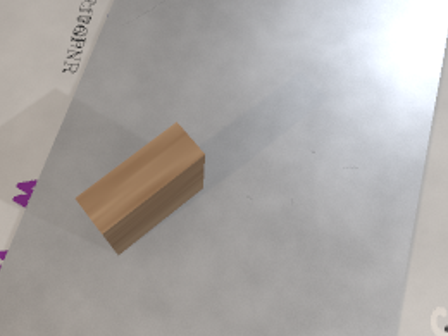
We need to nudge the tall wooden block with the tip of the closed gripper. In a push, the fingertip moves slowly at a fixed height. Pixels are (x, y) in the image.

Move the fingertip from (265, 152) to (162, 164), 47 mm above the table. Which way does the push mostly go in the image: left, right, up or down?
left

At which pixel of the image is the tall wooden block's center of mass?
(145, 192)

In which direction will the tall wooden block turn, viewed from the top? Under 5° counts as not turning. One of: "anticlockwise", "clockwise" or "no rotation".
anticlockwise
